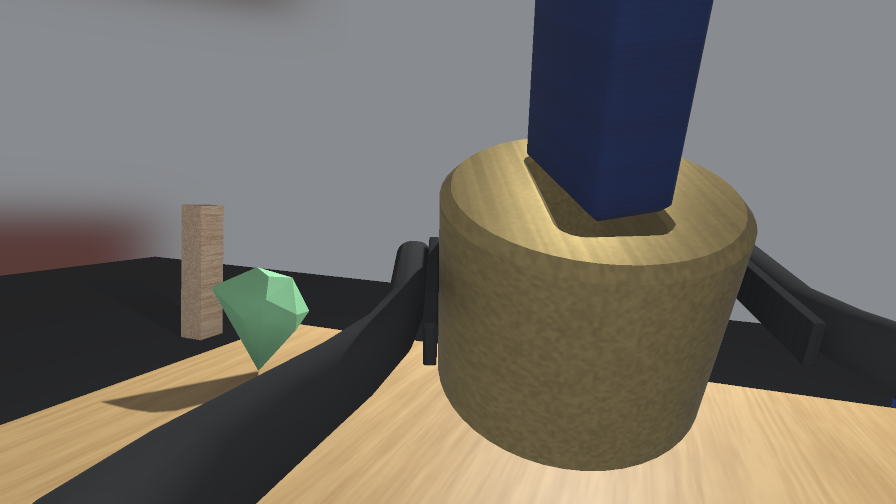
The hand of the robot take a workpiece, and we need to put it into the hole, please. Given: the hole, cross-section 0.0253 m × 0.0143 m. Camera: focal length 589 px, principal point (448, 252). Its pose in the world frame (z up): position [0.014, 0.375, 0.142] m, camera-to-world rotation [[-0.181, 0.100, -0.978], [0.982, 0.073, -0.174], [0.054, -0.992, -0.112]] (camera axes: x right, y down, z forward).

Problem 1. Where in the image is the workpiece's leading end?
(591, 183)

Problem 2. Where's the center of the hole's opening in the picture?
(592, 189)

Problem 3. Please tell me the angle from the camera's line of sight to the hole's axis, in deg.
65.4°

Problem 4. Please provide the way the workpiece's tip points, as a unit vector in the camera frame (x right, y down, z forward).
[0.02, 0.85, 0.53]

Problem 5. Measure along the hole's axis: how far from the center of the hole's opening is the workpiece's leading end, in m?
0.002 m

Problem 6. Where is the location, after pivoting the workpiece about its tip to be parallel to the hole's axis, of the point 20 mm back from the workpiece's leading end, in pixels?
(616, 29)

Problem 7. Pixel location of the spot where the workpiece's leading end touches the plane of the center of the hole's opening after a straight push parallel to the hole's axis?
(589, 197)

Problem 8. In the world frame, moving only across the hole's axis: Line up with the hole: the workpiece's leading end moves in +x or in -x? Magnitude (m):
-x, 0.002 m

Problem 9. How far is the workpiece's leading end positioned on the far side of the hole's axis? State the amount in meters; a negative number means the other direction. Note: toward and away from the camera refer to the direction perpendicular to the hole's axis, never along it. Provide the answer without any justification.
-0.003

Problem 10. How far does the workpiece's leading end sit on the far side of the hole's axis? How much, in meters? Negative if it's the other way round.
-0.003

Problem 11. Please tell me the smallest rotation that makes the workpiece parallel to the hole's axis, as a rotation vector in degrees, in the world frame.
[-2, -1, 1]

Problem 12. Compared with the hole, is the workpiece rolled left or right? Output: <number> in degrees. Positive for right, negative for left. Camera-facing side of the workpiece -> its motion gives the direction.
10.7

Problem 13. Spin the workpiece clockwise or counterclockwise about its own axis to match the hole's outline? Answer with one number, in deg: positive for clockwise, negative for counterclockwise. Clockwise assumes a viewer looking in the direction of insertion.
10.7

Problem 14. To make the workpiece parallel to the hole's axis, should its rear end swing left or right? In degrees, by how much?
Right, 1.9°

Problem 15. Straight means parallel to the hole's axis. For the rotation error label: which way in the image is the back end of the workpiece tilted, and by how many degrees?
Left, 1.9°

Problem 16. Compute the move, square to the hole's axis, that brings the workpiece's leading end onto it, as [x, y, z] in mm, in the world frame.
[-2.4, 0.4, 1.1]

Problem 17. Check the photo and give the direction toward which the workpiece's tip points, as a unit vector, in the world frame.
[-0.44, -0.01, -0.90]

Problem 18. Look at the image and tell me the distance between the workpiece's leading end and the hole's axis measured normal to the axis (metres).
0.003 m
